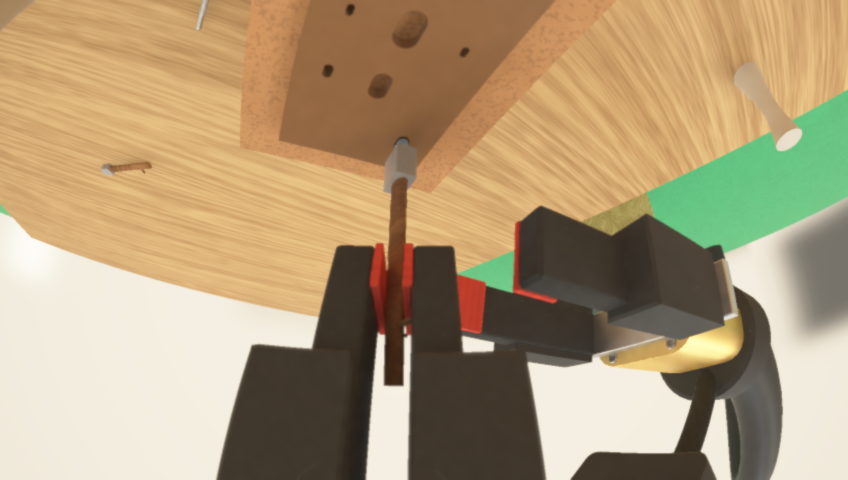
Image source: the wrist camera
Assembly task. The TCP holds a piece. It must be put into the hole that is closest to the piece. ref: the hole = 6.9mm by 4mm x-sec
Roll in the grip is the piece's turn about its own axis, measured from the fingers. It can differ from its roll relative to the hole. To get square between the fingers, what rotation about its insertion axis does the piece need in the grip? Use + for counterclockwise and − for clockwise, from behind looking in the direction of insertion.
26°
